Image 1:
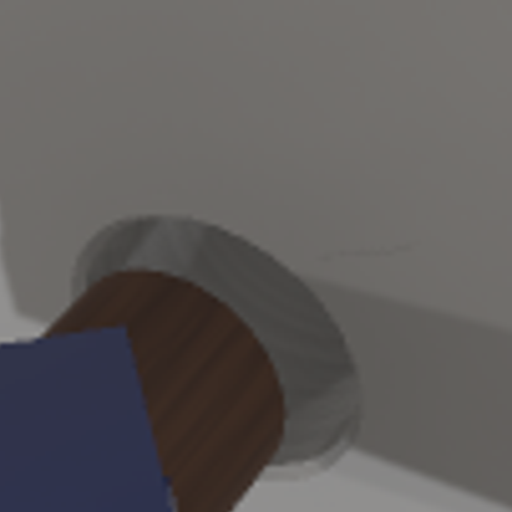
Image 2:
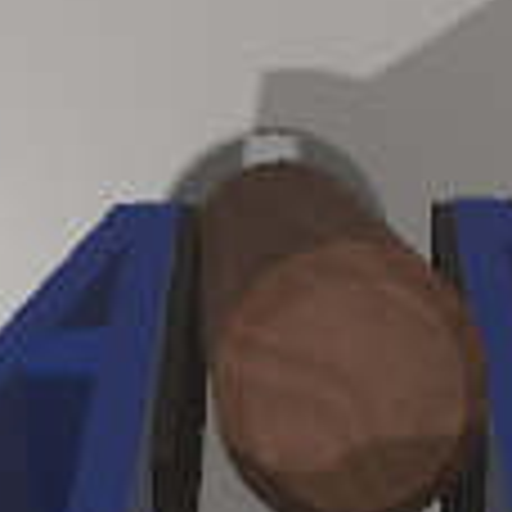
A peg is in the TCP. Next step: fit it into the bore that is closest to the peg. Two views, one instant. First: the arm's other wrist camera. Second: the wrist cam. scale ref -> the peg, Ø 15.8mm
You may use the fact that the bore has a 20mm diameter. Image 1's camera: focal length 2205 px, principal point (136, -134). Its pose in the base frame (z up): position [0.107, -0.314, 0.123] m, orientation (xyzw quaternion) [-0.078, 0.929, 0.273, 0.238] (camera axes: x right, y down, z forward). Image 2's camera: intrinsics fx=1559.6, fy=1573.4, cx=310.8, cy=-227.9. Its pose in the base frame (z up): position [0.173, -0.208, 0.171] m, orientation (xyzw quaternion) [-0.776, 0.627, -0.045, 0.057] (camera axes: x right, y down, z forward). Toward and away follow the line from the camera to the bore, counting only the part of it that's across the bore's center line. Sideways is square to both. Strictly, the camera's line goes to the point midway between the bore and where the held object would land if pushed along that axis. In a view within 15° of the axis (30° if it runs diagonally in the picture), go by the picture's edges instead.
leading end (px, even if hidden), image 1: (187, 363)
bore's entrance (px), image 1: (212, 351)
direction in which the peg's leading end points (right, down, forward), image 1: [0.50, -0.37, 0.78]
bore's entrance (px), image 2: (270, 251)
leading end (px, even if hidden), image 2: (279, 251)
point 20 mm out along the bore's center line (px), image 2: (263, 293)
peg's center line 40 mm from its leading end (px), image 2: (335, 355)
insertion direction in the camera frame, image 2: [0.00, 0.15, 0.99]
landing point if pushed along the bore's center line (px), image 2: (280, 246)
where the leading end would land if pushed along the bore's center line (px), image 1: (204, 339)
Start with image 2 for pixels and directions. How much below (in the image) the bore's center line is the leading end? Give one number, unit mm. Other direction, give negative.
0
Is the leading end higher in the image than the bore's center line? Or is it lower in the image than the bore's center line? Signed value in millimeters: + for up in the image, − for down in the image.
0
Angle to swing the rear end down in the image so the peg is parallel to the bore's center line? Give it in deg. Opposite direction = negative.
0
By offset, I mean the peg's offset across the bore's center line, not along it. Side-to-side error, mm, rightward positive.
1 mm
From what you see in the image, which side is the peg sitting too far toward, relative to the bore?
The right
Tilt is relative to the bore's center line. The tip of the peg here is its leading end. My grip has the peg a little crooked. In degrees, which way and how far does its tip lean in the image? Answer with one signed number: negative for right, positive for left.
6°
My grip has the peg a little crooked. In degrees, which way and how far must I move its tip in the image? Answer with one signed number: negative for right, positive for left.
-6°
